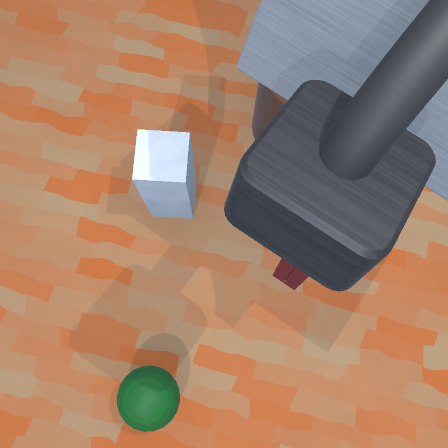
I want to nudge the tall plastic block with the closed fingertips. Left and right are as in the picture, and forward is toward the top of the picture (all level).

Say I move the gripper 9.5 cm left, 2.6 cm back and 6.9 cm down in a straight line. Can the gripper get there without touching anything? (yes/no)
yes
